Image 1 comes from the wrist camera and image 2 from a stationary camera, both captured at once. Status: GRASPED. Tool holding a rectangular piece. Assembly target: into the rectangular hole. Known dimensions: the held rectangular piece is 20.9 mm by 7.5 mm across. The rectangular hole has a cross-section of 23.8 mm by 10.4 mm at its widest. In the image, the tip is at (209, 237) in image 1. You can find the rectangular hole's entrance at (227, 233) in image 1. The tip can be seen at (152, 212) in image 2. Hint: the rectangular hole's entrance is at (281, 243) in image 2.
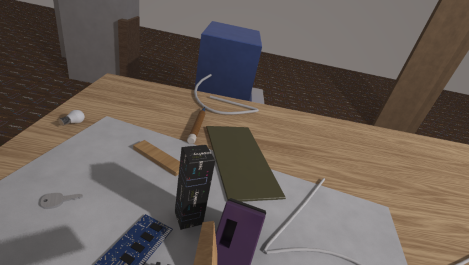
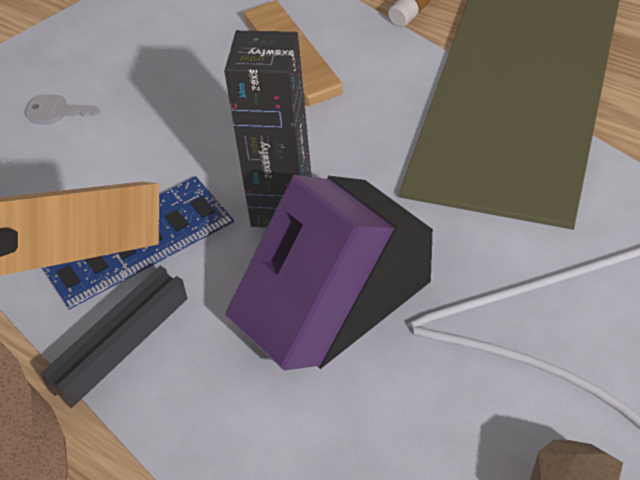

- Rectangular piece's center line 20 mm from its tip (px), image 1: (209, 247)
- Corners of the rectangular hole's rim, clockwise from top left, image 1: (226, 218), (237, 222), (229, 248), (218, 244)
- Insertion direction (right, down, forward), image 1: [0.09, 0.20, 0.98]
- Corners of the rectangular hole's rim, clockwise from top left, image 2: (285, 210), (303, 224), (277, 275), (260, 261)
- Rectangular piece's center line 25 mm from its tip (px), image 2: (102, 220)
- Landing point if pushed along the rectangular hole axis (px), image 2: (277, 219)
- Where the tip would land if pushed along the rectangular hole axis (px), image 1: (223, 222)
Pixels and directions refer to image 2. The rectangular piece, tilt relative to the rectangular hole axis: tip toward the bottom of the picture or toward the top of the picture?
Up
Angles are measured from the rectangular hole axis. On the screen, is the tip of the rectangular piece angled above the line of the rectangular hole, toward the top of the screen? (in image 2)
Yes
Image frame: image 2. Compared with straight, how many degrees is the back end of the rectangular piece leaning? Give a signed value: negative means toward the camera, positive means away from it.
-7°
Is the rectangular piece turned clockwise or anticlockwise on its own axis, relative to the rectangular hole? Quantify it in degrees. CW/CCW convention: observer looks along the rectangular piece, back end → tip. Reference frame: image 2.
Anticlockwise, 25 deg
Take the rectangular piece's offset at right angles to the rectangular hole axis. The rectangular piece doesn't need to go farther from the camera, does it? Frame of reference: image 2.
No, it doesn't.
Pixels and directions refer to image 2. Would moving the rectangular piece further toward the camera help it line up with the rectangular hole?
Yes
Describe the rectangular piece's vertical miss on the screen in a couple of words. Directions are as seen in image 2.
Too far up
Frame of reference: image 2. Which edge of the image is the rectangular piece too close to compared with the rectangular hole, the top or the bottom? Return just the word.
top
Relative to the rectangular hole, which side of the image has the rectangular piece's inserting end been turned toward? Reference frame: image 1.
Left
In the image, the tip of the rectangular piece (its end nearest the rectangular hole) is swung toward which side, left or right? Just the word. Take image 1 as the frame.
left
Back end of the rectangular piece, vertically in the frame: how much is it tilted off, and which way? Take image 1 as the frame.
6°, down
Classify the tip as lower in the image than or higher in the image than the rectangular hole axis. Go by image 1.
Higher
